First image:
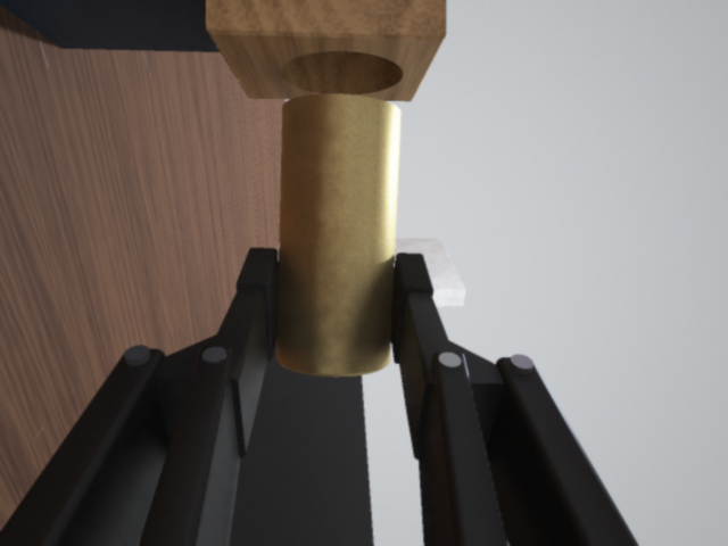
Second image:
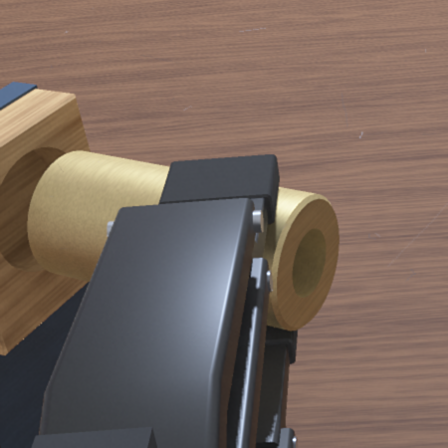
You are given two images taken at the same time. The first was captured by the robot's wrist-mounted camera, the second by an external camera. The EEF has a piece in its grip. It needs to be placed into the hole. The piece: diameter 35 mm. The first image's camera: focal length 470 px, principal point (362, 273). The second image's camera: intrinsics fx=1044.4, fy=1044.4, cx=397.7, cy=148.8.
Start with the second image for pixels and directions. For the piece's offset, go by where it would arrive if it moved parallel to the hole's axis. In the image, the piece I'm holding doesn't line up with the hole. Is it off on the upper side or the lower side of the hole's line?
upper
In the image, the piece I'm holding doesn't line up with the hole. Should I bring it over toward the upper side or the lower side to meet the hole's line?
lower
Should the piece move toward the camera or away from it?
toward
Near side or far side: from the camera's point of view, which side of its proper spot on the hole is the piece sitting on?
Far side
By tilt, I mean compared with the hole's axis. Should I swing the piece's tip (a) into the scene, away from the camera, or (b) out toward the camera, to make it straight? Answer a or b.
a
